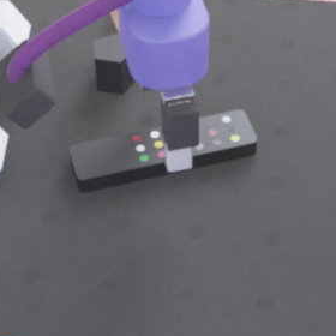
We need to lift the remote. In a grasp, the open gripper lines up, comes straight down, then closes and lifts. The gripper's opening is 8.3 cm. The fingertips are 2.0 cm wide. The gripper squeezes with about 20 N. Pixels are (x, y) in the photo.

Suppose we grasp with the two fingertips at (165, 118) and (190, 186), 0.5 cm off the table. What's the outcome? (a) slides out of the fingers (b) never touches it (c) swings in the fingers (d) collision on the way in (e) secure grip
e
